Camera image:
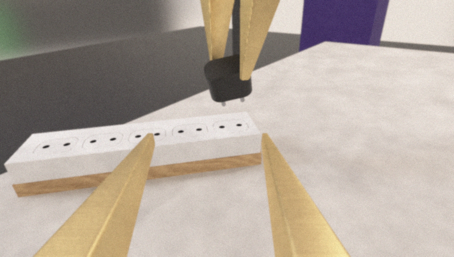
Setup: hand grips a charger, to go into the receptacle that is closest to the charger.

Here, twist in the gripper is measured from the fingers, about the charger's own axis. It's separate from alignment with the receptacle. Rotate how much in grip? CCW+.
+36°
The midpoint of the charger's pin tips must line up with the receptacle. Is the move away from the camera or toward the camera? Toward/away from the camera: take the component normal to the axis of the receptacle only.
away
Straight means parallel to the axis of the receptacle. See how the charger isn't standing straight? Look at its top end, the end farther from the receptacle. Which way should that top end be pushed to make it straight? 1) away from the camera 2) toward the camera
1
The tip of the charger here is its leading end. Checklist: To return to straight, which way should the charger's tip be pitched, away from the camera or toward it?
The tip should be pitched 29° toward the camera.
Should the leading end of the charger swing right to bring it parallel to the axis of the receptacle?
no
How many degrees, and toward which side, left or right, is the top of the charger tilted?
6 degrees, left
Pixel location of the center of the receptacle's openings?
(230, 126)
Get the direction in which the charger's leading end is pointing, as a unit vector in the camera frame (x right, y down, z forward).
[0.13, 0.55, 0.83]
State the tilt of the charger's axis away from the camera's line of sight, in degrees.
39°
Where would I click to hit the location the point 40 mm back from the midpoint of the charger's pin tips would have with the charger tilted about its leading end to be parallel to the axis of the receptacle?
(232, 62)
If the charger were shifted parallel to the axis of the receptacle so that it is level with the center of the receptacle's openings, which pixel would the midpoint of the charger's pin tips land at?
(233, 130)
